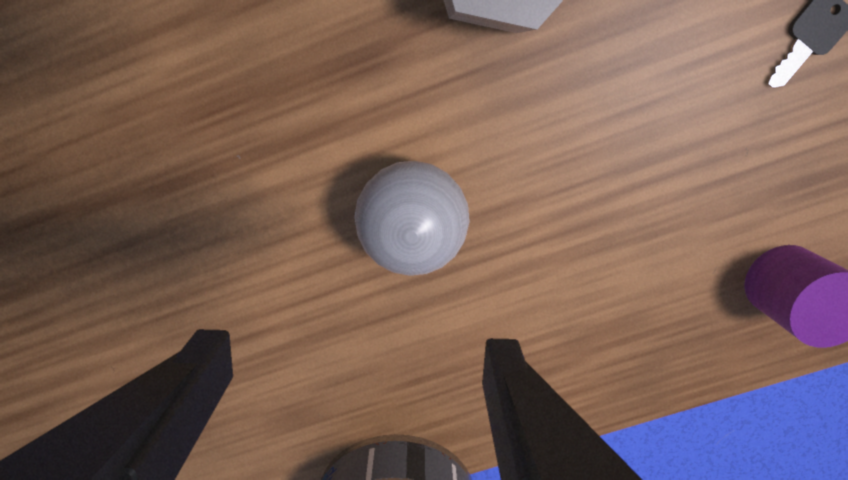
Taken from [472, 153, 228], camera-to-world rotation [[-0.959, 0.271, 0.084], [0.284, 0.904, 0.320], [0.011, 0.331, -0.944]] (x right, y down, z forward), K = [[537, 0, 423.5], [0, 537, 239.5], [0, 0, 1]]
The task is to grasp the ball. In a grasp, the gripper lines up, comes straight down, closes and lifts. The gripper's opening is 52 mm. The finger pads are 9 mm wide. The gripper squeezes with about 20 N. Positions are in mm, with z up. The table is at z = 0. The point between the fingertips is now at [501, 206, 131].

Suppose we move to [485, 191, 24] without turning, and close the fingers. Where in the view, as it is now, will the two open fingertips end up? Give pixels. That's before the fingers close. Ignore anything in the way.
[347, 160] and [483, 165]

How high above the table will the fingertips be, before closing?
24 mm

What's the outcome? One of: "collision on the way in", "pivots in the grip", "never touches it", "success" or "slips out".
slips out

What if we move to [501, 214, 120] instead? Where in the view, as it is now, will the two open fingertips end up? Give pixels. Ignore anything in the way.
[260, 354] and [485, 361]

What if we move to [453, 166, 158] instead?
[387, 103] and [790, 120]

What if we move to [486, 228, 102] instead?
[352, 348] and [546, 354]
